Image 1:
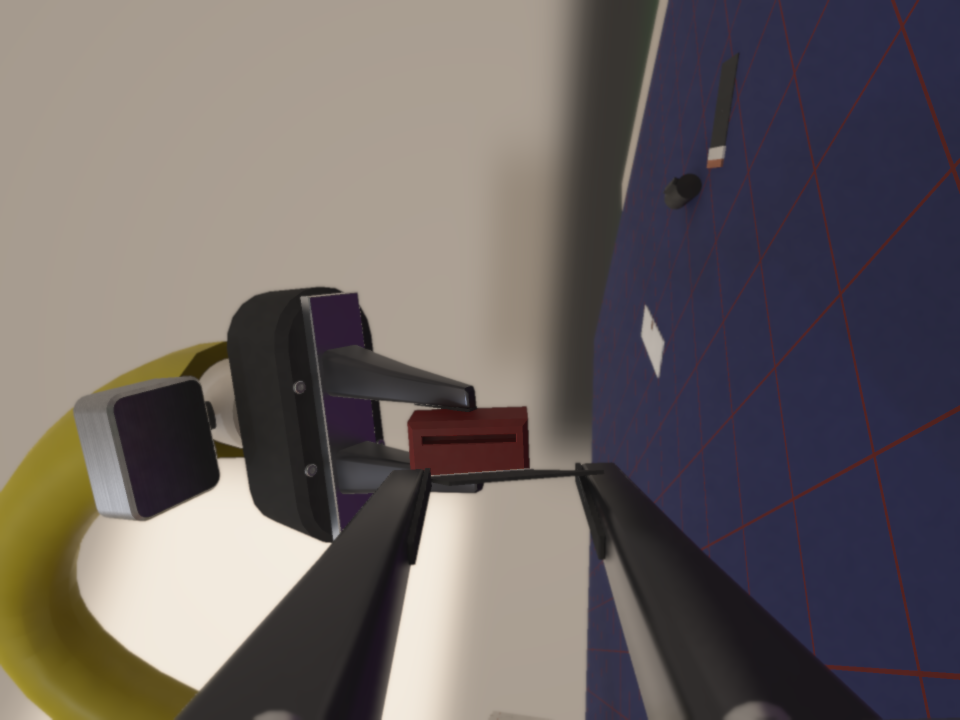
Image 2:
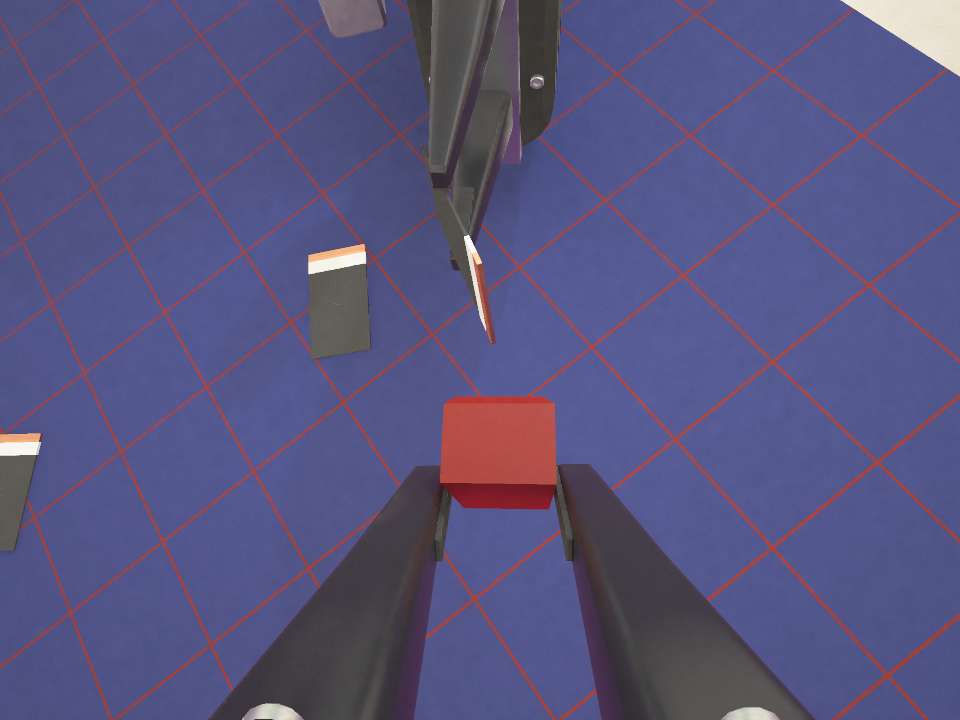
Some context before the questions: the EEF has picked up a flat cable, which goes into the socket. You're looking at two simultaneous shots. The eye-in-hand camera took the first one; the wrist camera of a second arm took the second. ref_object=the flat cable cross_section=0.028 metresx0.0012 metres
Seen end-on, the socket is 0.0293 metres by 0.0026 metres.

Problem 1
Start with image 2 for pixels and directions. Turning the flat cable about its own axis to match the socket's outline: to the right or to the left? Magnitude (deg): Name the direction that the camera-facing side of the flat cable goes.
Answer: 0.6° right
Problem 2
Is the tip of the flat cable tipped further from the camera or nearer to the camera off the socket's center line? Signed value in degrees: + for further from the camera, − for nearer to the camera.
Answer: -18.5
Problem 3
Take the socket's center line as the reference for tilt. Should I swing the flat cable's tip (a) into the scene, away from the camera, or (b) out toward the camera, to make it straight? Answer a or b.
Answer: a
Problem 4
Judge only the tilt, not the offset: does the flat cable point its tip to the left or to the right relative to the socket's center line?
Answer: Right
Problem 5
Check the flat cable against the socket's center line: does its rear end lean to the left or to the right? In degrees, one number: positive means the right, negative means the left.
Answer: -19.0
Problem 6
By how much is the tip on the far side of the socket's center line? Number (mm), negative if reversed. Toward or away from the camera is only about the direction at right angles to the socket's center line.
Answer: +2.8
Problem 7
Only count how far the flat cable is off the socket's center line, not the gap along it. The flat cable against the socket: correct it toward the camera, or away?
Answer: toward the camera
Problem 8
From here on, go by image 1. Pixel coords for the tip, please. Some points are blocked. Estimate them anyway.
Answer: (471, 474)
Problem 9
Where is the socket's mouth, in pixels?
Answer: (468, 439)
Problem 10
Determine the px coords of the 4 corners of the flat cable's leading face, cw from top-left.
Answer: (418, 475), (522, 468), (522, 473), (418, 480)
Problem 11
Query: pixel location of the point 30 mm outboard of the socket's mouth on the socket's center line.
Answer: (460, 477)
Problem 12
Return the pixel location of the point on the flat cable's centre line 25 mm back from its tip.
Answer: (493, 475)
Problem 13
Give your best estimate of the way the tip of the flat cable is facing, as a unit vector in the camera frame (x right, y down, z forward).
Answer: [-0.20, 0.19, 0.96]
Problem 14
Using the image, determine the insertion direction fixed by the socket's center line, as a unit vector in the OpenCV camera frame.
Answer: [0.06, -0.18, 0.98]
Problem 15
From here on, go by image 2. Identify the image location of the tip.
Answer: (487, 307)
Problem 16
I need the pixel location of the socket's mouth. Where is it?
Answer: (484, 421)
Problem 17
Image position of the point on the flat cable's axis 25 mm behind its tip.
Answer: (457, 242)
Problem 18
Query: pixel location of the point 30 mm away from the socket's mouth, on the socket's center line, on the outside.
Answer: (486, 295)
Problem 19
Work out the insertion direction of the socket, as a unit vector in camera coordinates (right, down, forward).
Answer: [-0.03, 0.93, -0.36]
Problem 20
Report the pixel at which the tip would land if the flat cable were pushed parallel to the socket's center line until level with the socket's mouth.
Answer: (484, 424)
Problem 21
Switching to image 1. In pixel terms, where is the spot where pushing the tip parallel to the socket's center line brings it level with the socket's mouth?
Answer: (477, 439)
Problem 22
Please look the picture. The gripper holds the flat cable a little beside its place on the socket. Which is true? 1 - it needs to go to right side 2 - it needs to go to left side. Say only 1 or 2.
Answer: 2
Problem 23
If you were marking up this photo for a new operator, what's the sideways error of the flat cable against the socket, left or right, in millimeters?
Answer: Right, 2.7 mm
